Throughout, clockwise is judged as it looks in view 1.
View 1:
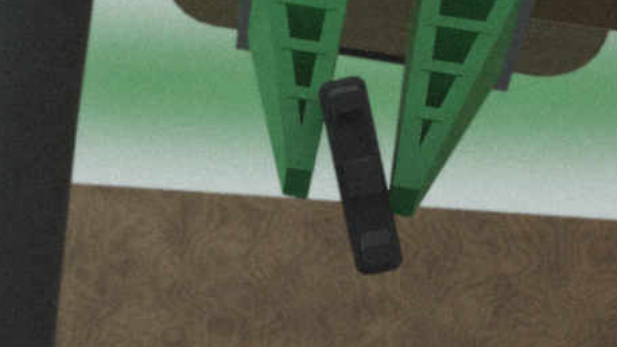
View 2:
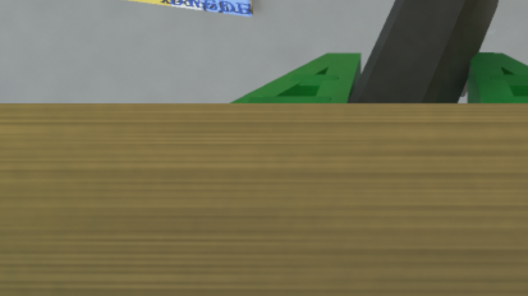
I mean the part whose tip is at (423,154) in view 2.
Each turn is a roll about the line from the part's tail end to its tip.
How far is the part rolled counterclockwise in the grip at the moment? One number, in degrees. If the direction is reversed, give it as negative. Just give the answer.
23

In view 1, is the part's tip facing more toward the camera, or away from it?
Toward
